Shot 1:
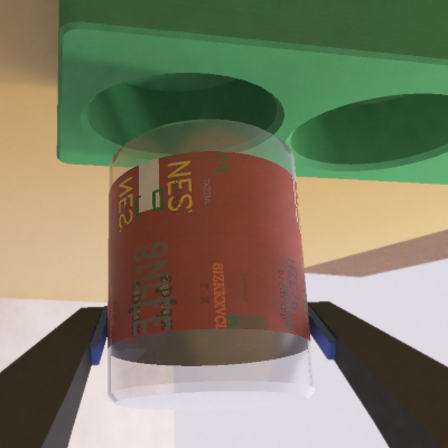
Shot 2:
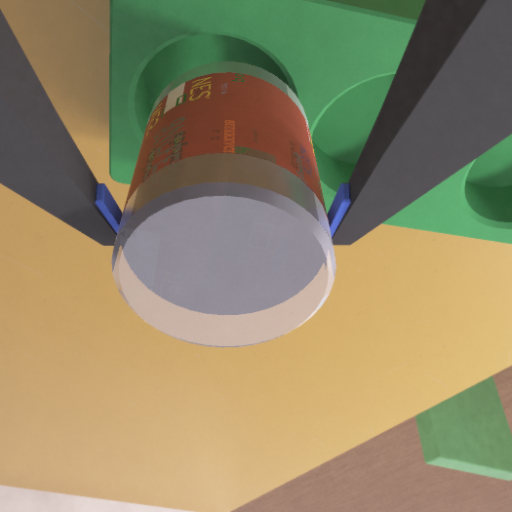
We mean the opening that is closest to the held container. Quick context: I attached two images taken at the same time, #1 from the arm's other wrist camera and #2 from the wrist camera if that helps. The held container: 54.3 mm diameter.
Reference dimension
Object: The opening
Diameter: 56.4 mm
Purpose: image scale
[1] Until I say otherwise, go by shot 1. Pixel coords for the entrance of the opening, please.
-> (181, 124)
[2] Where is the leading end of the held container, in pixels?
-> (200, 166)
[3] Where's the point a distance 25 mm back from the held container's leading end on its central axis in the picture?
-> (204, 245)
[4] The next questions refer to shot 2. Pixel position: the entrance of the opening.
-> (213, 116)
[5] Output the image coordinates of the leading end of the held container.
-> (228, 140)
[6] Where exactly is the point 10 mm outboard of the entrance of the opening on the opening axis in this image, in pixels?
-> (212, 133)
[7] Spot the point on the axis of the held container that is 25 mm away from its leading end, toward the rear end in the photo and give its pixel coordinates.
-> (226, 181)
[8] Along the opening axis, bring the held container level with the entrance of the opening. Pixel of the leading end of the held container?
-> (229, 117)
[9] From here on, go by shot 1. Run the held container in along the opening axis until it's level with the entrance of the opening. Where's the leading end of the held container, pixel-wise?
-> (199, 125)
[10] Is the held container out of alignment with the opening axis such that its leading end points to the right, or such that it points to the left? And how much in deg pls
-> 1 deg left
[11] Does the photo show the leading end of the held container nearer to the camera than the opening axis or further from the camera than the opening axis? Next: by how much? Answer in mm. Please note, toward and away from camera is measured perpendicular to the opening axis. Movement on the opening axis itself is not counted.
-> 1 mm further
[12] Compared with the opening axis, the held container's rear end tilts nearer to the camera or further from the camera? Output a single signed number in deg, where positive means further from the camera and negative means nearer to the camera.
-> -8
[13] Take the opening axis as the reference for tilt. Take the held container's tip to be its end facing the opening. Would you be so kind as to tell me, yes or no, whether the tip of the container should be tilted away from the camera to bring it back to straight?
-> No
